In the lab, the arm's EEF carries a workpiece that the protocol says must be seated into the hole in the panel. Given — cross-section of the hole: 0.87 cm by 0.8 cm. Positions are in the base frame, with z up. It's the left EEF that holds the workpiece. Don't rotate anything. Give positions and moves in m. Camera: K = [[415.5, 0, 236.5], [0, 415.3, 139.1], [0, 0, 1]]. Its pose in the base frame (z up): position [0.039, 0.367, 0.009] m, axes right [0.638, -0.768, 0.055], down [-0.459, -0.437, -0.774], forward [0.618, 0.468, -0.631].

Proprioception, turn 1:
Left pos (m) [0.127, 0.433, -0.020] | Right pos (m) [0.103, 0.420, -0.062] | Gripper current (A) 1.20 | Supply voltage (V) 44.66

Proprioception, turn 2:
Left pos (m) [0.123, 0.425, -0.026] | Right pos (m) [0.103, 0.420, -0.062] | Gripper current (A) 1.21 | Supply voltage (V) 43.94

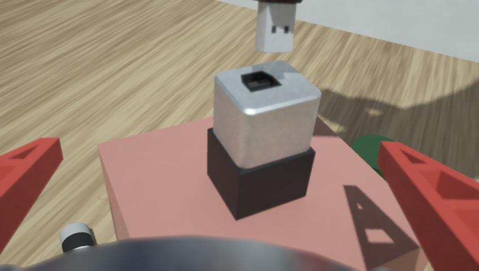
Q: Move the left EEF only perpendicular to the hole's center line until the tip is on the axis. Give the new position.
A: [0.124, 0.429, -0.026]
